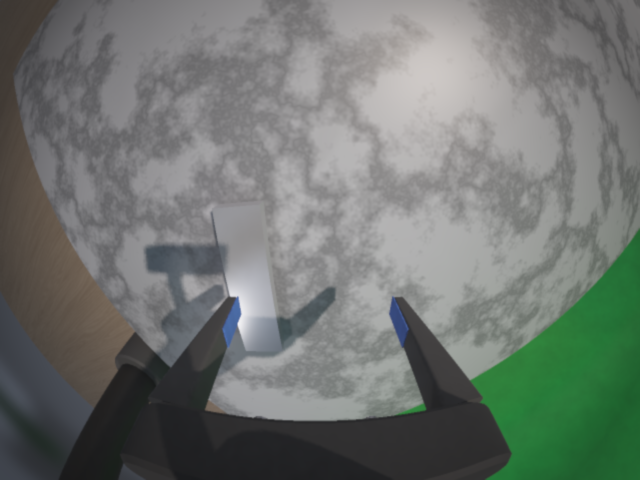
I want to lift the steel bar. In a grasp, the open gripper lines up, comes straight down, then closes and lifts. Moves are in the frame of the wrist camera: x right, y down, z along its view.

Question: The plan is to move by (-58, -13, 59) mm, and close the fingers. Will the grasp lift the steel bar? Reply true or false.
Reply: true

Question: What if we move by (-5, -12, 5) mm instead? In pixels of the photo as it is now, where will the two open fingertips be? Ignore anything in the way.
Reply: (233, 284) and (381, 285)

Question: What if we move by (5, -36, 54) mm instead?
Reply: (264, 246) and (378, 246)
